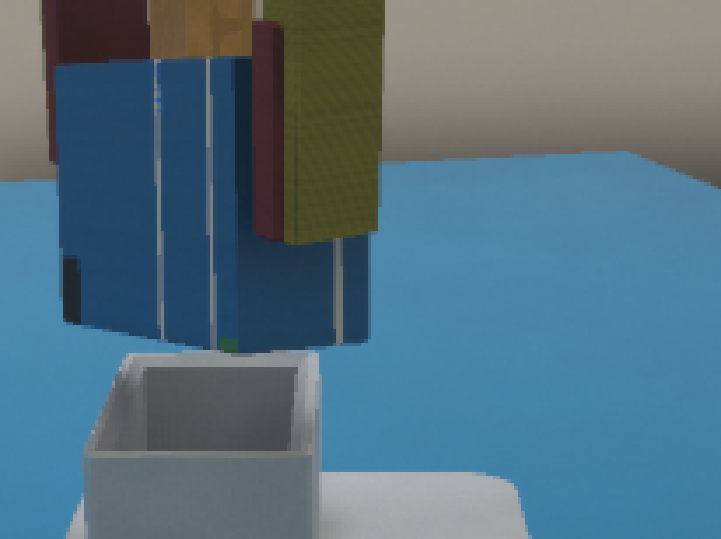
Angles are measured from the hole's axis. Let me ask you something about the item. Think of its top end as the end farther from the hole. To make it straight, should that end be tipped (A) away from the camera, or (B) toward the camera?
B
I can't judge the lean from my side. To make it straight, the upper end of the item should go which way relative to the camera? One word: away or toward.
toward
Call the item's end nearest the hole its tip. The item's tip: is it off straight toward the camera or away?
Toward, by 5.4°.
